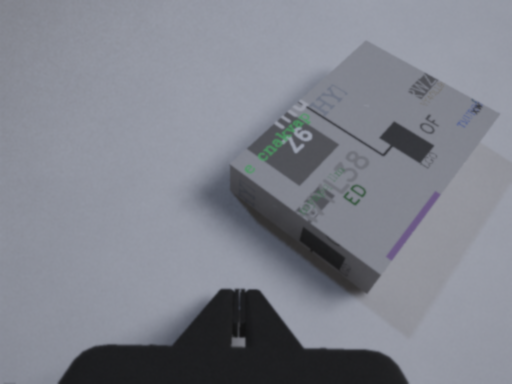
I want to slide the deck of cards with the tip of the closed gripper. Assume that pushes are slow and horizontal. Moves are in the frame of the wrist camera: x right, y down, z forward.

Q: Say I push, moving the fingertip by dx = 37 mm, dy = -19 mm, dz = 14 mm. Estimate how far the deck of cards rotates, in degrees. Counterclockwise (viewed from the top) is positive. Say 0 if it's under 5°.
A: 8

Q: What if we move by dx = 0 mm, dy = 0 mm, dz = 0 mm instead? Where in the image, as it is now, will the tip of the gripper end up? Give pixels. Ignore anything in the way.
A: (239, 296)

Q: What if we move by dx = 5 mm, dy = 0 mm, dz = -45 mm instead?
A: (251, 335)

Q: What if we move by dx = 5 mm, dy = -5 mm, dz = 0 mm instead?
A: (252, 282)
